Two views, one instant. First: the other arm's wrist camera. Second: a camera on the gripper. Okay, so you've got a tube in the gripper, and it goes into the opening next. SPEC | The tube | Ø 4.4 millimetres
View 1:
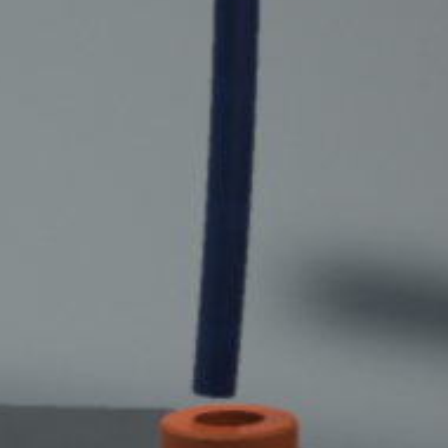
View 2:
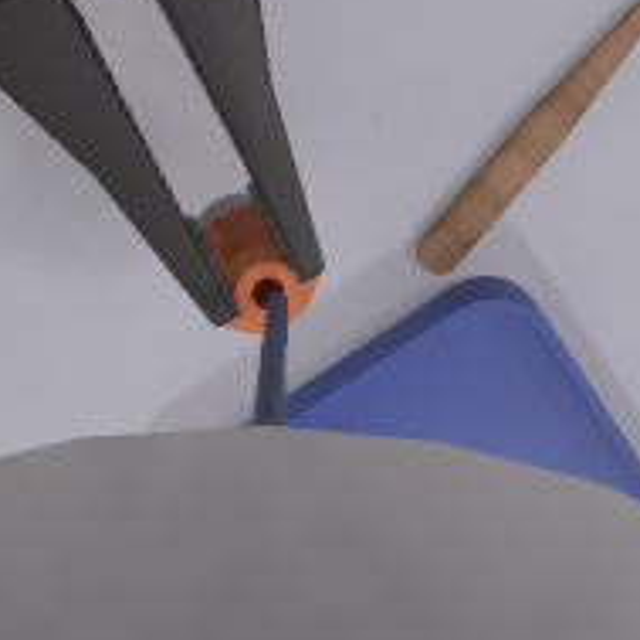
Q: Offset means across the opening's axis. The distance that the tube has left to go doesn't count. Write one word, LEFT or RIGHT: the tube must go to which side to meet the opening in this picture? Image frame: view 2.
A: LEFT
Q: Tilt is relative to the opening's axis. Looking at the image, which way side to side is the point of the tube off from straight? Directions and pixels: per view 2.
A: Right
